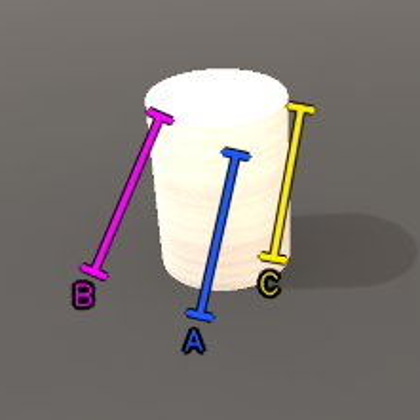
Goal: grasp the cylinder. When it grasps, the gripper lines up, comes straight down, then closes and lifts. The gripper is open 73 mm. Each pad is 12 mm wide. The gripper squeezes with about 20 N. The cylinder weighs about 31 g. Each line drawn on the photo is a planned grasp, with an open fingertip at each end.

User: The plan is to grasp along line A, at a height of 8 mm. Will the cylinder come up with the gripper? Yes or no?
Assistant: Yes
